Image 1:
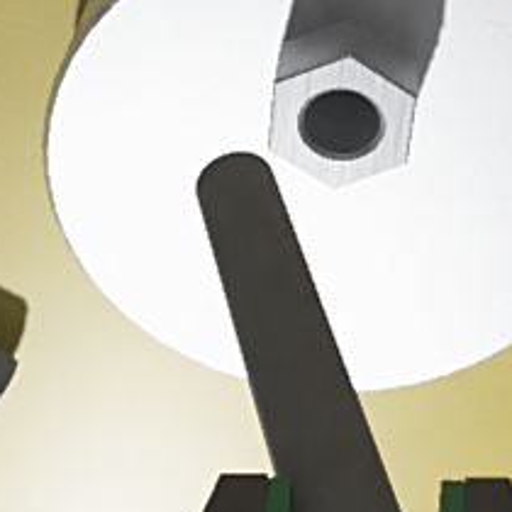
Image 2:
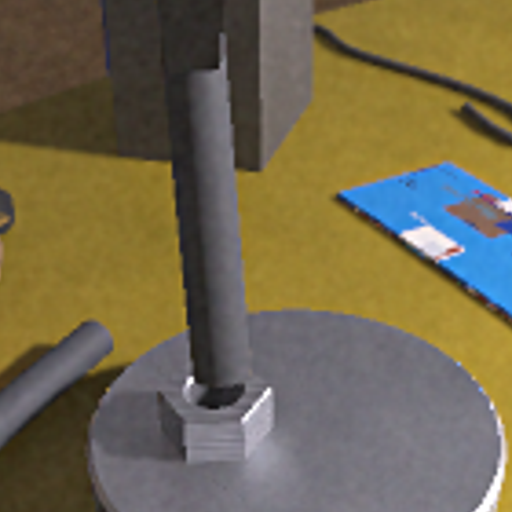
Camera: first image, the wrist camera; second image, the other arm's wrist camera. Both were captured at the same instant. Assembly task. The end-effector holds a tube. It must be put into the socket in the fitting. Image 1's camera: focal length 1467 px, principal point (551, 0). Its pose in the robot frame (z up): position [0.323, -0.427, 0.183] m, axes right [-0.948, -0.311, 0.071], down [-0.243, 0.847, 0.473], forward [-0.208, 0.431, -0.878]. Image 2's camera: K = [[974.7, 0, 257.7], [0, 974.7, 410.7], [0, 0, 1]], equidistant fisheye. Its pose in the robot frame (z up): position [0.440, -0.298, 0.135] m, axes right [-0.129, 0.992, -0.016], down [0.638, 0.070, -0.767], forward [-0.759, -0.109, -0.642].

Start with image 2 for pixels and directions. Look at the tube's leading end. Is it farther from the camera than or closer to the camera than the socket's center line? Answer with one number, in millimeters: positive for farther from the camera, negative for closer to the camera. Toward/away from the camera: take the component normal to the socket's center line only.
-11.8

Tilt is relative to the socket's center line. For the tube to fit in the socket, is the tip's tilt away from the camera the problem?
No

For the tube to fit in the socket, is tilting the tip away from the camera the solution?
Yes

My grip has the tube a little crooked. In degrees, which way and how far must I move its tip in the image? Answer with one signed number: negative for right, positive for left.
2°

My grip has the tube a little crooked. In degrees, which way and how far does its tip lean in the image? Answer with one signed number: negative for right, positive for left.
-2°
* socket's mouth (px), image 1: (341, 124)
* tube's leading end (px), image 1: (235, 184)
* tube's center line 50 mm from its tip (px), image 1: (334, 486)
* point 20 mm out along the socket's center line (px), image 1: (332, 220)
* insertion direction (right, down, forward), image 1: [-0.07, -0.47, 0.88]
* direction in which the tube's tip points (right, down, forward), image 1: [-0.36, -0.44, 0.82]
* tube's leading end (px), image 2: (222, 375)
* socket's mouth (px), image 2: (214, 389)
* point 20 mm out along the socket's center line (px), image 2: (209, 295)
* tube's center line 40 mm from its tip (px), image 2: (199, 129)
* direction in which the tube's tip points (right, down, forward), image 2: [0.07, 0.91, 0.40]
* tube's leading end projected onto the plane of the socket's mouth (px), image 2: (225, 431)
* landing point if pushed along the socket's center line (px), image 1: (246, 128)
